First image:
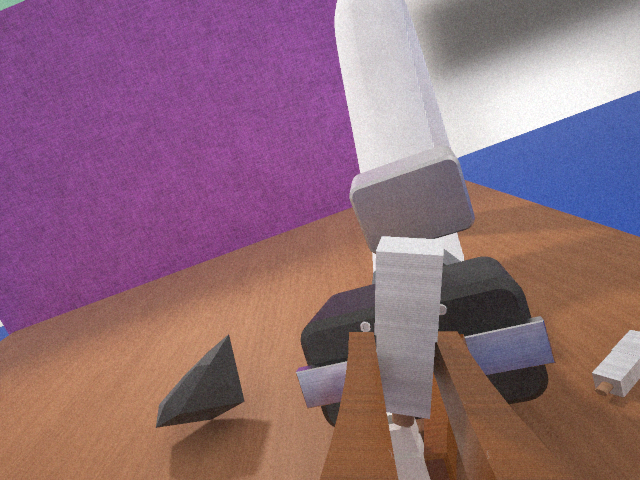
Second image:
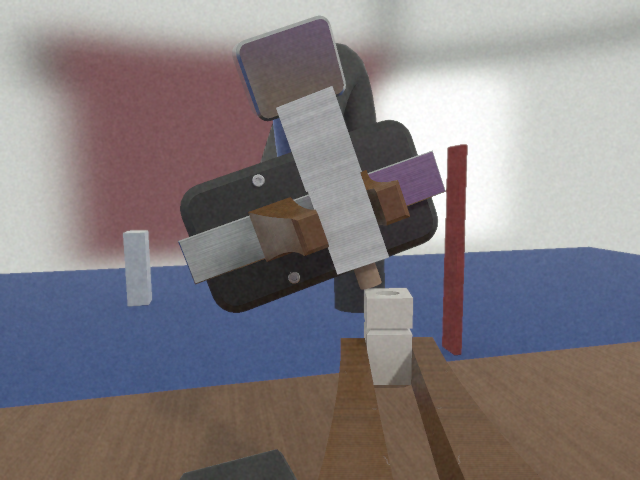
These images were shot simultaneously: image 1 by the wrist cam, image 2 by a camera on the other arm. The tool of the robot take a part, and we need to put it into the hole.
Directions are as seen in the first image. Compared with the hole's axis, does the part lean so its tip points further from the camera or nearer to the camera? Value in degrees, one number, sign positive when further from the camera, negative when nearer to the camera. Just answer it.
8
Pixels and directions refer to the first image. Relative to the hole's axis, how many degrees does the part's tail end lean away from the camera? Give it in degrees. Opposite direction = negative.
-8
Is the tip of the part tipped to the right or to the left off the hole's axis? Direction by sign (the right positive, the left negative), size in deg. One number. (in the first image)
-17
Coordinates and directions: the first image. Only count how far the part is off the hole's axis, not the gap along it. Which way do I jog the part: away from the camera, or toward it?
away
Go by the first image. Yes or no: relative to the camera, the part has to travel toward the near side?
No
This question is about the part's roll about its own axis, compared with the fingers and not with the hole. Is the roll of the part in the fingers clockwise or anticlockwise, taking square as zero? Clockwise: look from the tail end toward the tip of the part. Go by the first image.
Clockwise
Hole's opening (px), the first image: (390, 419)
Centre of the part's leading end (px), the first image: (402, 421)
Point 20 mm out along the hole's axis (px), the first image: (367, 355)
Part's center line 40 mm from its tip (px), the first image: (408, 282)
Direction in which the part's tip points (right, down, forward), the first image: [0.03, 0.94, 0.33]
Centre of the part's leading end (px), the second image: (371, 286)
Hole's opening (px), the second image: (387, 293)
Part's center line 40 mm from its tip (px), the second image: (318, 136)
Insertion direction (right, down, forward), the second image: [0.01, 0.99, 0.16]
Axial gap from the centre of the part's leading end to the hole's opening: 1 mm
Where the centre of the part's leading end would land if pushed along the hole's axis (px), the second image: (371, 289)
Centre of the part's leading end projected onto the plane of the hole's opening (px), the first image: (403, 425)
